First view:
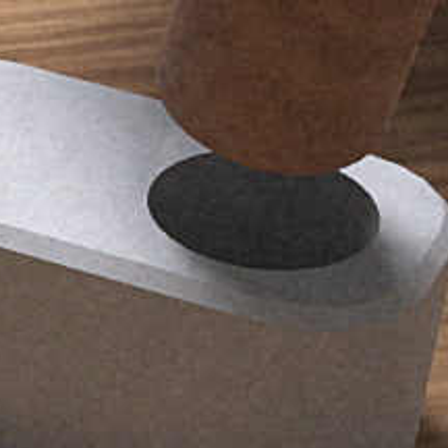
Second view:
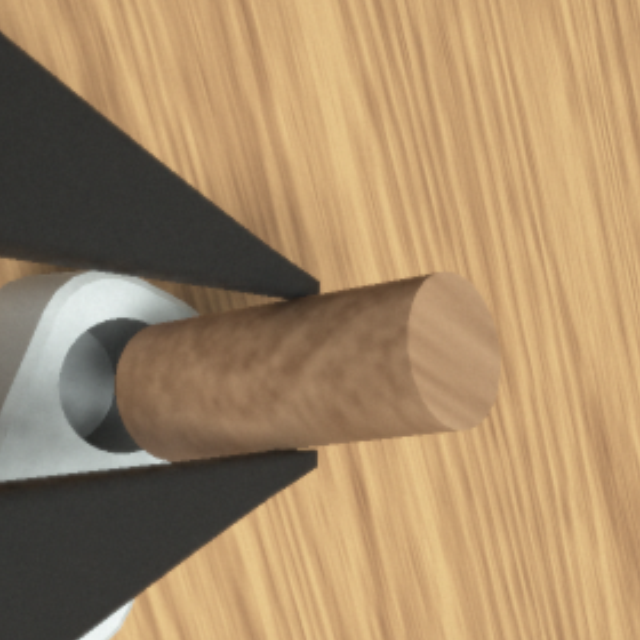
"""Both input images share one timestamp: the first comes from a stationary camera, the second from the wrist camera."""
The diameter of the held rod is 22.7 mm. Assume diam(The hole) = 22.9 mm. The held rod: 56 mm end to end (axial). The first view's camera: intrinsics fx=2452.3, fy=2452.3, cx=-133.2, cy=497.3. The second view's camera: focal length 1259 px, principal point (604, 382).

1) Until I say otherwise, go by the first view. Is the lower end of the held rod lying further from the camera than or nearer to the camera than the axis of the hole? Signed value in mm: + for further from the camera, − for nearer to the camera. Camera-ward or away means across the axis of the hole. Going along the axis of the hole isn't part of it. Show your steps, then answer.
The first view: tip at (272, 91), hole at (263, 207)
The second view: tip at (172, 392), hole at (124, 385)
Let g be the gap along the axis, d the offset away from the first view's camera, and s the offset to the right in the first view
s ≈ -0.7 mm
In the first view it looks 10.9 mm out along the axis: 0.86 g + 0.51 d = 10.9
In the second view it looks 7.2 mm out along the axis: 0.48 g - 0.87 d + 0.08 s = 7.2
Solving: g = 13.3 mm, d = -1.0 mm
=> -1.0
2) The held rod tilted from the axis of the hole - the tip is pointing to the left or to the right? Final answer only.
left
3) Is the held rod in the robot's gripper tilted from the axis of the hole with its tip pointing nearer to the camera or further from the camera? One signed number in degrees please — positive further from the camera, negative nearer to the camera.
11
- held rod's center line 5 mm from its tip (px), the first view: (285, 51)
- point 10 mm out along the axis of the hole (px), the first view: (275, 118)
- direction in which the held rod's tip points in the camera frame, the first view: [-0.13, 0.63, 0.77]
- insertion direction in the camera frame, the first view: [-0.02, 0.79, 0.62]
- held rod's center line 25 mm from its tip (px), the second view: (289, 375)
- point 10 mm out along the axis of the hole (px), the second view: (156, 386)
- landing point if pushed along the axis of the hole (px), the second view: (129, 390)
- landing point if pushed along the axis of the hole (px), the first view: (255, 211)
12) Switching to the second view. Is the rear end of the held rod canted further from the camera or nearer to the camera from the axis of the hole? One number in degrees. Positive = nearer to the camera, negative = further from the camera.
-12
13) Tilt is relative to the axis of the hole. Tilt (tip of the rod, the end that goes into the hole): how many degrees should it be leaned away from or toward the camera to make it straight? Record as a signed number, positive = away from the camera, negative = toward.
12°
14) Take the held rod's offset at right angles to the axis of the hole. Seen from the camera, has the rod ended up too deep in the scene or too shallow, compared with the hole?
Too deep
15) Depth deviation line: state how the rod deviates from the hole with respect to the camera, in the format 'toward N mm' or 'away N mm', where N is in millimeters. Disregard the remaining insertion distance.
away 0.9 mm
